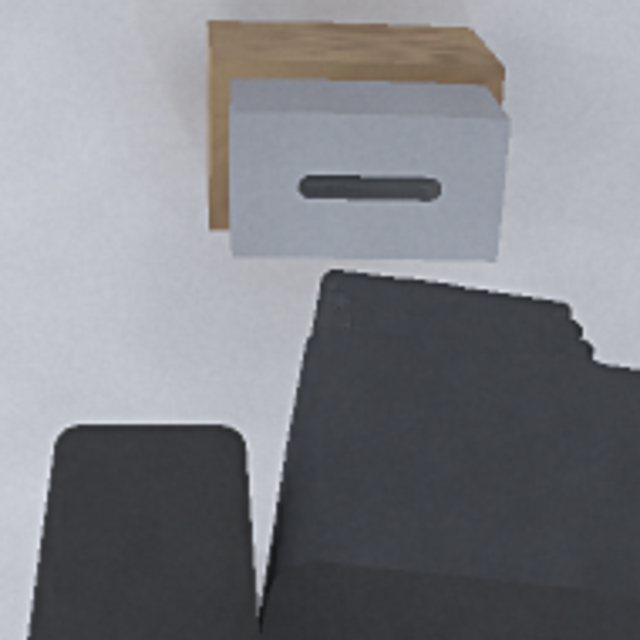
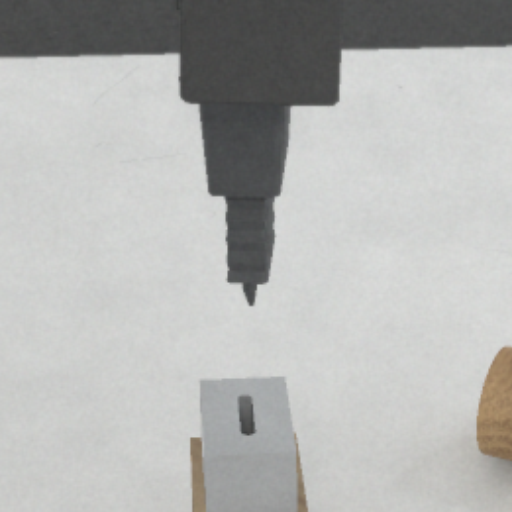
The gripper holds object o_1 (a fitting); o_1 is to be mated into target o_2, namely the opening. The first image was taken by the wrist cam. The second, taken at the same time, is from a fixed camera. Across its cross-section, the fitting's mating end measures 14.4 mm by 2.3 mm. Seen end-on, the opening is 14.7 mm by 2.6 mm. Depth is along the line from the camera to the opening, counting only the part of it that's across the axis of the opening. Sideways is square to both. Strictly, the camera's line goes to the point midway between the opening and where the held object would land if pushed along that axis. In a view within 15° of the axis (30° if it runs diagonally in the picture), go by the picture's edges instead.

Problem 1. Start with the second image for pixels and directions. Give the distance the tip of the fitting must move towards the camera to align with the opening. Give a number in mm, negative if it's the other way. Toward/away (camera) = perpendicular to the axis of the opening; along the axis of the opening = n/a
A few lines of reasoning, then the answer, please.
The second image: leading end at (252, 298), opening at (246, 414)
The first image: leading end at (428, 285), opening at (370, 188)
Let g be the gap along the axis, d the offset away from the second image's camera, and s the offset to the right in the second image
s ≈ 1.4 mm
In the second image it looks 20.0 mm out along the axis: 0.88 g + 0.48 d = 20.0
In the first image it looks 1.9 mm across the axis (right is positive): 0.91 d - 0.42 s = 1.9
Solving: g = 21.2 mm, d = 2.7 mm
=> 2.7
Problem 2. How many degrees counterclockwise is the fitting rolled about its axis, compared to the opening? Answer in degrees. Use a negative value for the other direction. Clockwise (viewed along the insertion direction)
-7
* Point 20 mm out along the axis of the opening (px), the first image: (397, 262)
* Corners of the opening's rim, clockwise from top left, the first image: (300, 174), (441, 178), (439, 201), (299, 198)
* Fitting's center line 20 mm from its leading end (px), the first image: (469, 390)
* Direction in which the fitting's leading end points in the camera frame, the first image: [0.00, -0.55, 0.83]
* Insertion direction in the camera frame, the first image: [0.00, -0.55, 0.83]
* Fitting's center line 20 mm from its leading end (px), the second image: (250, 190)
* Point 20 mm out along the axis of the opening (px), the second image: (244, 312)
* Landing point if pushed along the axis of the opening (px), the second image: (254, 407)
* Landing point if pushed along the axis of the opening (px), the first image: (395, 203)
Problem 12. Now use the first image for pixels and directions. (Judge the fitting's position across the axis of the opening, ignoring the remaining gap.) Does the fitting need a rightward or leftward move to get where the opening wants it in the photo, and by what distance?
Leftward, 1.8 mm
